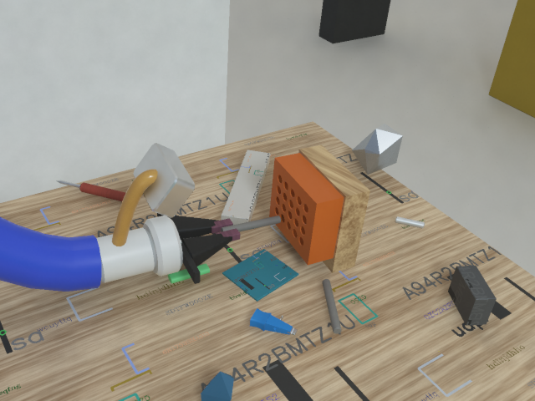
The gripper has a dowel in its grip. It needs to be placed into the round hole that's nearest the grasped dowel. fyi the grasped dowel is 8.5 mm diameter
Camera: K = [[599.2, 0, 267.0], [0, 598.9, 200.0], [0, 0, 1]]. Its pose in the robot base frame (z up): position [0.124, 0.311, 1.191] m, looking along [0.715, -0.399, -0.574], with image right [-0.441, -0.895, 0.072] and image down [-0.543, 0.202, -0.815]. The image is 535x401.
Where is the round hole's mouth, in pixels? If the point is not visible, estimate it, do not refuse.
x=282, y=218
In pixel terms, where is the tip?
x=279, y=219
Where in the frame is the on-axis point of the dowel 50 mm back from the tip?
x=238, y=227
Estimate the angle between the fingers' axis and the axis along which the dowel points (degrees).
2°
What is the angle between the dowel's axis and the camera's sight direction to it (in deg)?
64°
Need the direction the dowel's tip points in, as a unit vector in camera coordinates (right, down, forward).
[0.89, -0.17, 0.43]
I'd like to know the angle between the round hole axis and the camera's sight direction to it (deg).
66°
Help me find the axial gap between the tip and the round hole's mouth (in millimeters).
2.2 mm
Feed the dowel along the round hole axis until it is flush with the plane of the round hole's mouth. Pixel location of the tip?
x=281, y=218
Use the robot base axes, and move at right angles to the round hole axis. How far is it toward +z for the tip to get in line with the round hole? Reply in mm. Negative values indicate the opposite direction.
+2.4
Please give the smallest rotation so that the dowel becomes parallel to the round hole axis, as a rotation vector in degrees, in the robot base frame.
[-2, 0, -1]
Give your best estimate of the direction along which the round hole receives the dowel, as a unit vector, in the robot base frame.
[0.00, -1.00, 0.00]
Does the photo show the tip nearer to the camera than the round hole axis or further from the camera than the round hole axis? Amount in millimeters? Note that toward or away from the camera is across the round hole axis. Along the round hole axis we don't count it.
Can't tell exactly from this view: probably between 1.0 mm nearer and 11.0 mm further. I'd look again from closer, or from another side.
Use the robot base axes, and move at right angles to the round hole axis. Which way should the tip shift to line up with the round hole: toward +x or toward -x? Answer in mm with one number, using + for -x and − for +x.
+2.6
